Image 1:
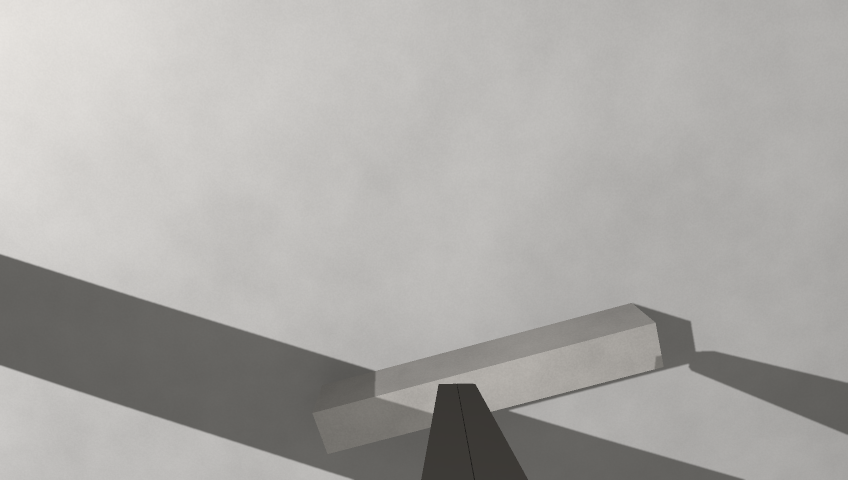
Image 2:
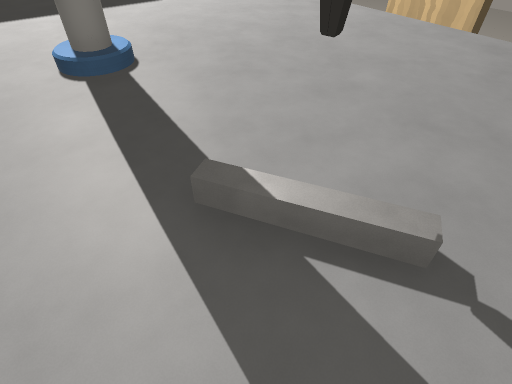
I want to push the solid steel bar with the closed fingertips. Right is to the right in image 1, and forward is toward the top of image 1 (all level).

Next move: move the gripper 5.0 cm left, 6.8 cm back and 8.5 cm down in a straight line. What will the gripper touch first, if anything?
The solid steel bar
